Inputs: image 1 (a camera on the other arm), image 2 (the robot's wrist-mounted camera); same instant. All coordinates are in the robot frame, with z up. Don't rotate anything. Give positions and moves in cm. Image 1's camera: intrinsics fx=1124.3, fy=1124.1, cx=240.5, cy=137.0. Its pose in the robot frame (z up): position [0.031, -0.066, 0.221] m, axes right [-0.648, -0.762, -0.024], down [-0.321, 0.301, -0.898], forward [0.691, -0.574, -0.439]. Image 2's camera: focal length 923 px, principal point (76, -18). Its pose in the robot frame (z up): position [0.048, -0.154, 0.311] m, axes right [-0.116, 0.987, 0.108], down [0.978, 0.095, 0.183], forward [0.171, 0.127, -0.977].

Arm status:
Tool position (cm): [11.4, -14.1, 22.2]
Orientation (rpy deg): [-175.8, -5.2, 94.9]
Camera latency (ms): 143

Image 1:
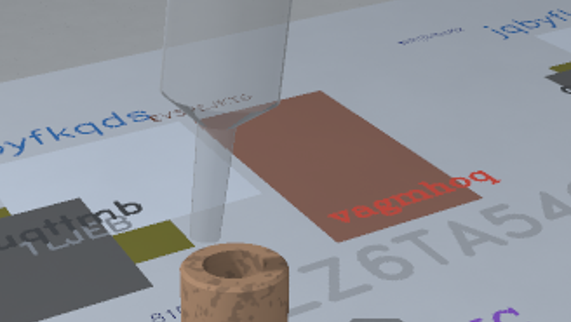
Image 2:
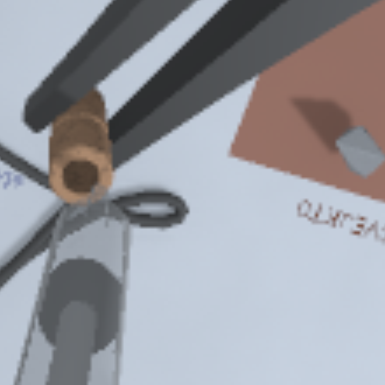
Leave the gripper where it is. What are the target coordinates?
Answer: [11.4, -14.1, 22.2]
